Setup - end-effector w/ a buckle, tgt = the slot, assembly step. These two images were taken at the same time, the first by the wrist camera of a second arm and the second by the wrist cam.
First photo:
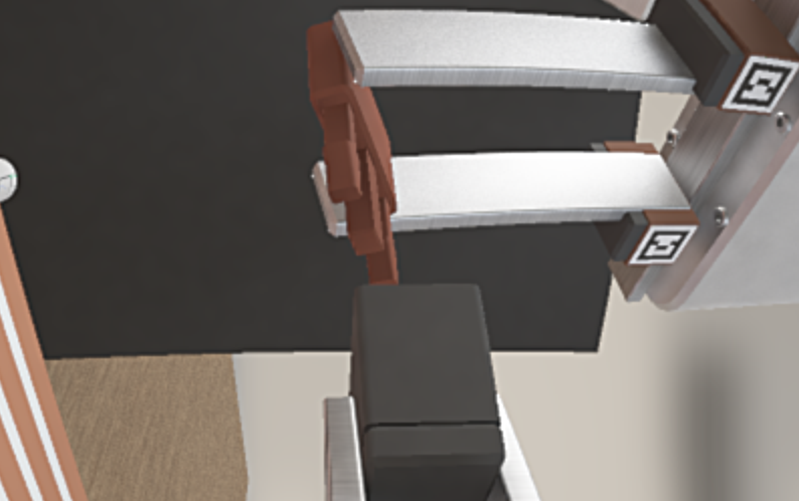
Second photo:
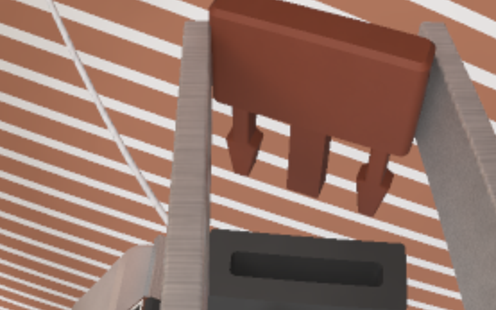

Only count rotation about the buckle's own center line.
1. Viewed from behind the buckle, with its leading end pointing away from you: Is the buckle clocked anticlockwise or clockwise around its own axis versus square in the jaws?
Clockwise
